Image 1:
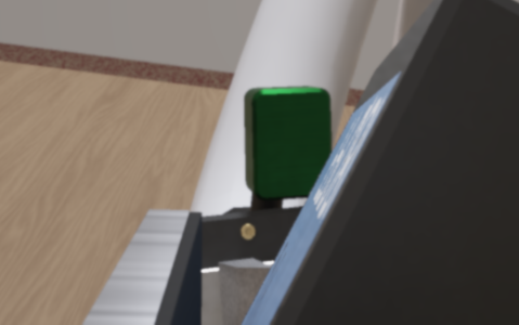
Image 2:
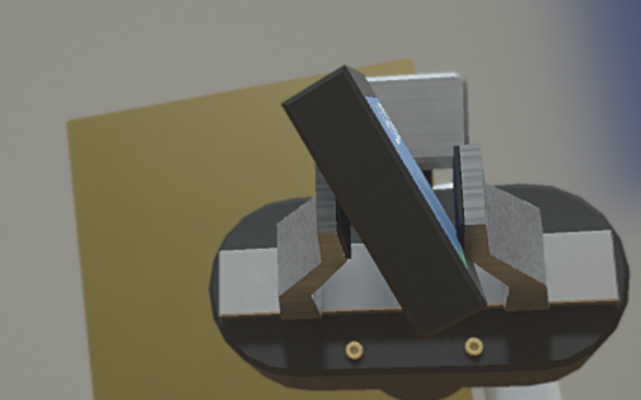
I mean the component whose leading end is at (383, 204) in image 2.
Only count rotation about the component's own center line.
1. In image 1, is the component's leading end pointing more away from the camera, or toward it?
away
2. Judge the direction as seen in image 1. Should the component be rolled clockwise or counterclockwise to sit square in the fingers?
counterclockwise
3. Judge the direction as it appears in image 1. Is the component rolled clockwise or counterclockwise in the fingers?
clockwise
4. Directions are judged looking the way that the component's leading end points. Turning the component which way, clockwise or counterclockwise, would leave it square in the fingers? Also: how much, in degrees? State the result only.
27° counterclockwise
